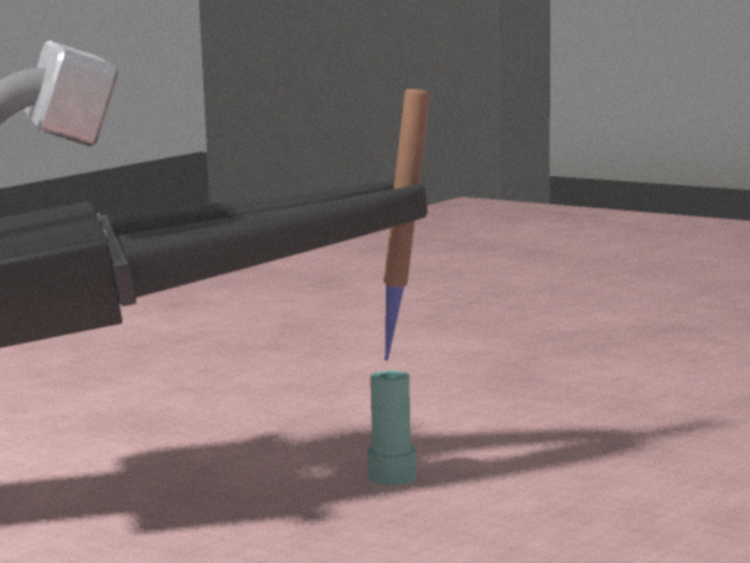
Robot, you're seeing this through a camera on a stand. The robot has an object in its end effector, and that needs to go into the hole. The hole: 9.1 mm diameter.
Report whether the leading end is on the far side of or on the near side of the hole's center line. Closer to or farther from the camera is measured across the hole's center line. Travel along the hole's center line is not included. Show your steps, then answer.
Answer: Leading end at (386, 360), hole at (389, 375)
Gap along the axis ≈ 8.3 mm
Pushed straight in, it lands at (386, 379)
Its miss has a component of 4.0 px to the near side
Scale that way ≈ 0.64 px/mm
Offset = 4.0 / 0.64 = 6.2 mm
Final answer: Near side
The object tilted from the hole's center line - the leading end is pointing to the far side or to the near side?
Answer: Near side
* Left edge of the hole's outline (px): (378, 375)
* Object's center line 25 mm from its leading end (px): (393, 301)
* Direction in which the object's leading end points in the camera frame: [-0.09, 0.97, 0.22]
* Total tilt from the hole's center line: 8°
